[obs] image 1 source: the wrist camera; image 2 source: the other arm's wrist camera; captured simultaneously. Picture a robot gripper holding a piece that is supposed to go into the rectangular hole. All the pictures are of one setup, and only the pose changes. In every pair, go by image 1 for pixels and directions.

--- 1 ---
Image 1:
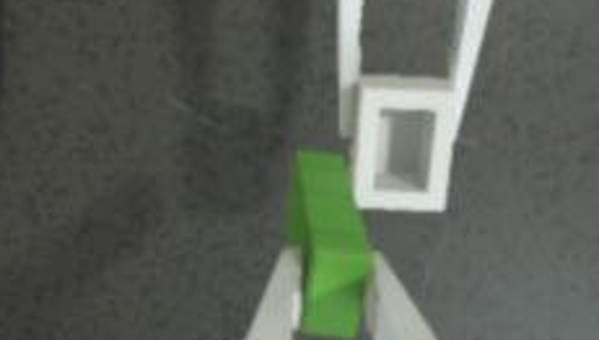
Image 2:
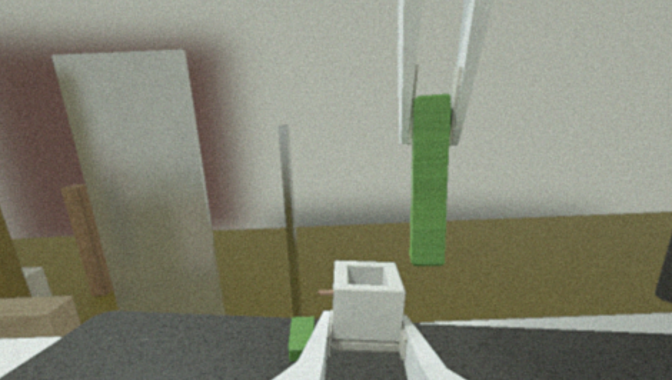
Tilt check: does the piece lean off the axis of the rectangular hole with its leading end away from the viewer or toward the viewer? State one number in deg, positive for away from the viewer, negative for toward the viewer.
-7.2
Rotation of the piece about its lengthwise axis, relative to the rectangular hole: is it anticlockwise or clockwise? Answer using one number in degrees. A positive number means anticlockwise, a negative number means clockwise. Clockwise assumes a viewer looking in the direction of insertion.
-6.3
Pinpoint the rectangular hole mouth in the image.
x=403, y=151

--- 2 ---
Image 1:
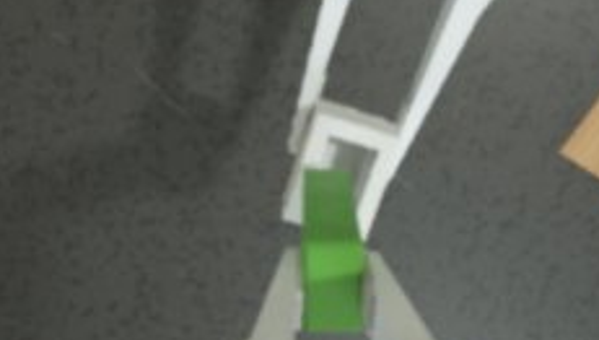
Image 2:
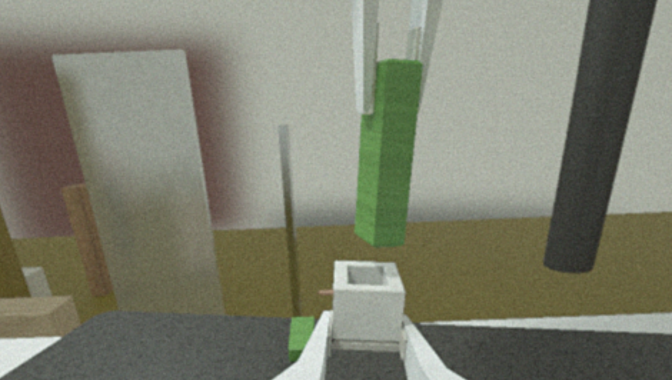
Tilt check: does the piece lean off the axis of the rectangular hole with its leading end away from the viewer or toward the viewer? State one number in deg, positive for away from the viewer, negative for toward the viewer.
0.0
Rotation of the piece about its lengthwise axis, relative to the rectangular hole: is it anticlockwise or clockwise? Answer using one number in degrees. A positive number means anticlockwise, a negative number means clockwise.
18.3
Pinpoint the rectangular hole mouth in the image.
x=340, y=179
